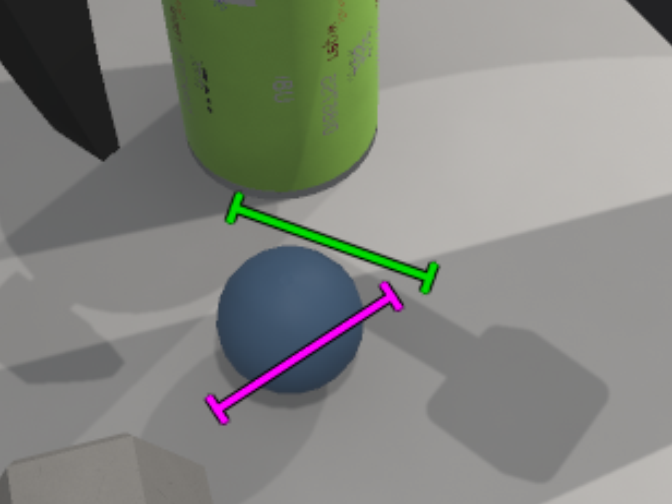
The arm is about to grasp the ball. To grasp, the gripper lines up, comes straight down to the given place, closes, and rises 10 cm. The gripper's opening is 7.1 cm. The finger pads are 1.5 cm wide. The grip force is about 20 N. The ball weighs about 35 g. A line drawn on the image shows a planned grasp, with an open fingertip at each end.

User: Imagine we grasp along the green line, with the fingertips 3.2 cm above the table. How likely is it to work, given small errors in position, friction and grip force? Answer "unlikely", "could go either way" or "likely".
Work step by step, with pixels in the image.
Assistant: Open fingertips: (234, 208) and (429, 277)
Way in: clear.
The fingers overlap it by 0.5 cm from their tips.
They only catch its edge, so the first finger pushes it aside.
Answer: unlikely
